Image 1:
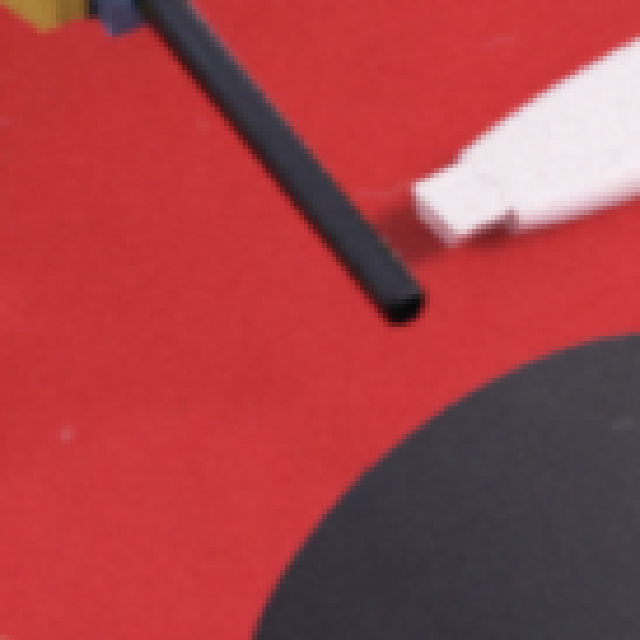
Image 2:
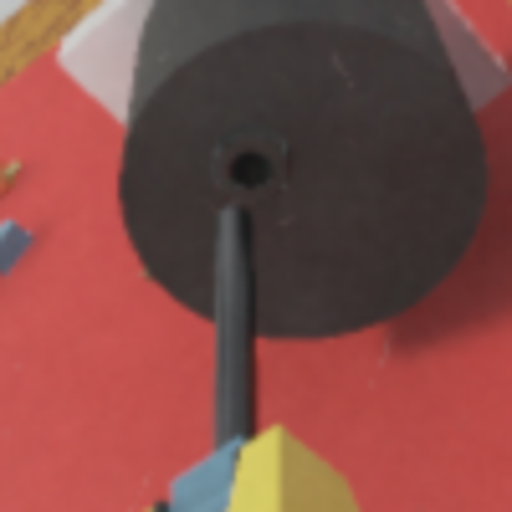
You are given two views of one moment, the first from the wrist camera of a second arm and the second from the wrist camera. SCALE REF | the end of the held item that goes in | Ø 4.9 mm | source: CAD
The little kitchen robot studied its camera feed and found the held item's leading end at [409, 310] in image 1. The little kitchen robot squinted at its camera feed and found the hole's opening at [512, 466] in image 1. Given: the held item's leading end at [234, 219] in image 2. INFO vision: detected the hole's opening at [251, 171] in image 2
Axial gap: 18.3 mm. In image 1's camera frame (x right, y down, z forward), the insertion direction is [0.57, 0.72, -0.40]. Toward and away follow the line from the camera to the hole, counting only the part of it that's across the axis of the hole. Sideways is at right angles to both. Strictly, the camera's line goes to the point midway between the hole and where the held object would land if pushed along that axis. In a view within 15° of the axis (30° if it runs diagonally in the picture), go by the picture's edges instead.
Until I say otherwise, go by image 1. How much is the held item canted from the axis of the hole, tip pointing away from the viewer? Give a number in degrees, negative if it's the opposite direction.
+1
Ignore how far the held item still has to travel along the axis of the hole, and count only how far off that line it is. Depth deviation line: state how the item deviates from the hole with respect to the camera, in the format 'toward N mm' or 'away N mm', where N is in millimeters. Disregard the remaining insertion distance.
toward 3.6 mm
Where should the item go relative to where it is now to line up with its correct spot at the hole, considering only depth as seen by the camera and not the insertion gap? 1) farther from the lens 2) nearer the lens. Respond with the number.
1
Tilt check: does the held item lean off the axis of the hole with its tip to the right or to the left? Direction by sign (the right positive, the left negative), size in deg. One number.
0
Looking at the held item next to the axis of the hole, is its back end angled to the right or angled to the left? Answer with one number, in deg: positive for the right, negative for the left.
0
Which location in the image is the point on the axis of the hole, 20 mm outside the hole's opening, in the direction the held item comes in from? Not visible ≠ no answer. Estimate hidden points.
[399, 328]
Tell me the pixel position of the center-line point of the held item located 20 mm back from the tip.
[301, 176]
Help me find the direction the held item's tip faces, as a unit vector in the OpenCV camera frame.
[0.57, 0.73, -0.39]
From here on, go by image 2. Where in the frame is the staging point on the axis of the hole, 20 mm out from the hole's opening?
[254, 245]
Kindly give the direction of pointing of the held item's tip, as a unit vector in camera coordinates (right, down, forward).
[-0.02, -0.51, 0.86]
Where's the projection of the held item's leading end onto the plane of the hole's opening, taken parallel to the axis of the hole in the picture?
[233, 154]
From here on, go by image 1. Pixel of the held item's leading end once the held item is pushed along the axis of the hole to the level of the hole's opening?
[514, 438]
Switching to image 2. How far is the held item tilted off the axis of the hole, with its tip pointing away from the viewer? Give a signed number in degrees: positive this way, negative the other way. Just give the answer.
+1
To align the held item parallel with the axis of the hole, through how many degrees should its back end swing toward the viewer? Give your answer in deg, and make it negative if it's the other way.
-1
